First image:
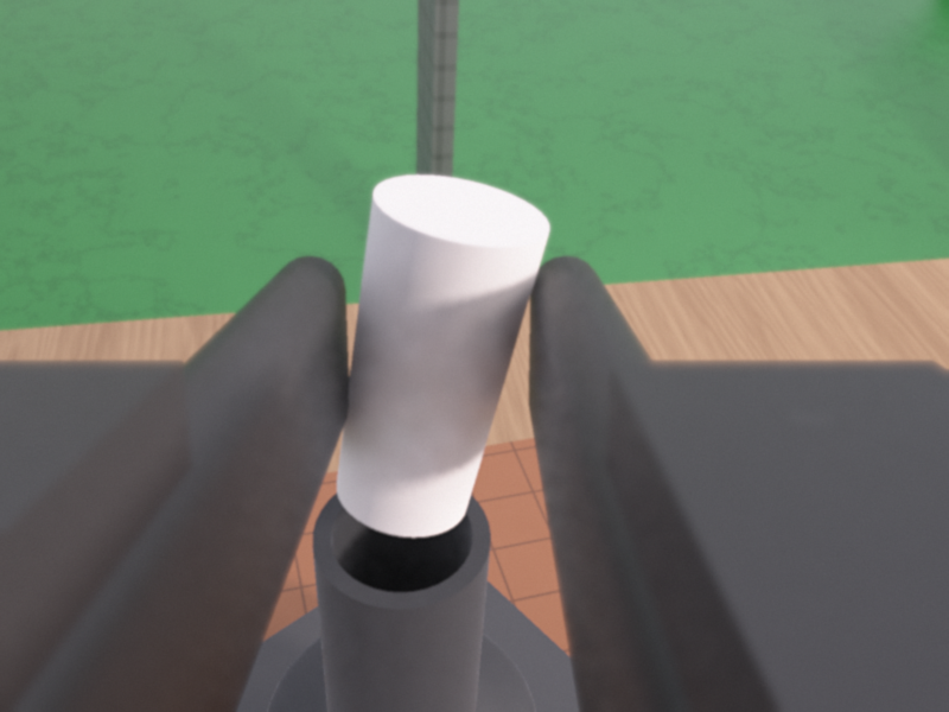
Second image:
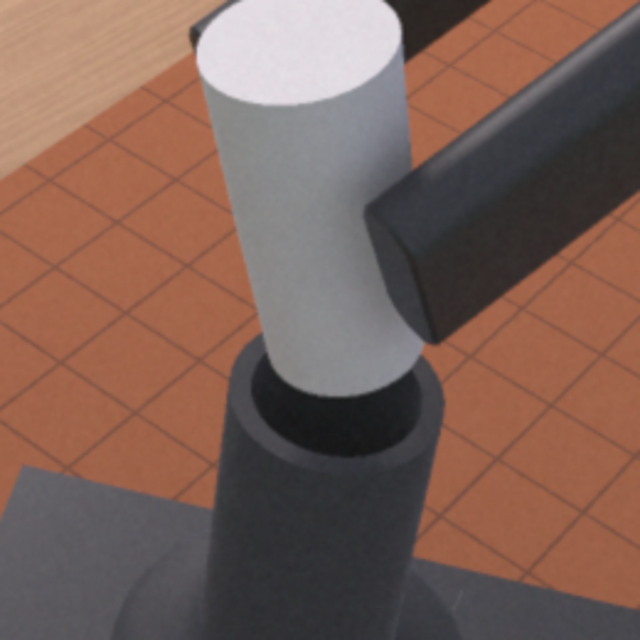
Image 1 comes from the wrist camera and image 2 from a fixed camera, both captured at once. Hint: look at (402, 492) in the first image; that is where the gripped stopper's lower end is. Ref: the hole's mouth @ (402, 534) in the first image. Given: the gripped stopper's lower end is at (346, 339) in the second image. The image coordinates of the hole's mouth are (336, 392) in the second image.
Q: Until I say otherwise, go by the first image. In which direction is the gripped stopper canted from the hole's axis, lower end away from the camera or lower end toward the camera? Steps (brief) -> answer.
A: Lower end at (402, 492)
30 mm back along its center line: (443, 300)
If it were straight, that would be at (402, 319)
The difference has a component of 25.3 px away from the camera
At about 4.99 px/mm, that's 25.3 / 4.99 = 5.1 mm
Its top leans asin(5.1 / 30) = 10° that way, so its lower end points toward the camera
So: toward
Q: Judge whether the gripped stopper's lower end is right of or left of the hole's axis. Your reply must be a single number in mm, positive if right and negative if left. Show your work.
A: Lower end at (402, 492), hole at (402, 534)
Gap along the axis ≈ 8.7 mm
Pushed straight in, it lands at (402, 534)
Its miss has a component of 0.0 px right
Scale that way ≈ 6.99 px/mm
Offset = 0.0 / 6.99 = 0.0 mm
So: 0.0
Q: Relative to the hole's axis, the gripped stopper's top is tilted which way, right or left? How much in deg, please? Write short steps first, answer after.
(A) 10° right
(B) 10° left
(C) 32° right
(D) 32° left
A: Lower end at (402, 492)
30 mm back along its center line: (443, 300)
If it were straight, that would be at (402, 319)
The difference has a component of 41.5 px right
At about 8.32 px/mm, that's 41.5 / 8.32 = 5.0 mm
Its top leans asin(5.0 / 30) = 10° that way, so its lower end points left
So: A
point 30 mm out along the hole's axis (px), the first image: (402, 375)
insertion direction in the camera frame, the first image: [-0.05, 0.77, 0.63]
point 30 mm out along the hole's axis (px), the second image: (370, 200)
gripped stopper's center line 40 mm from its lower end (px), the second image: (300, 58)
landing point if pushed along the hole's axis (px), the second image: (336, 392)
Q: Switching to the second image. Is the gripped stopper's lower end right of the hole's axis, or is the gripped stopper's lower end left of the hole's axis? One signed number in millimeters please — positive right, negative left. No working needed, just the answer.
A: 0.0
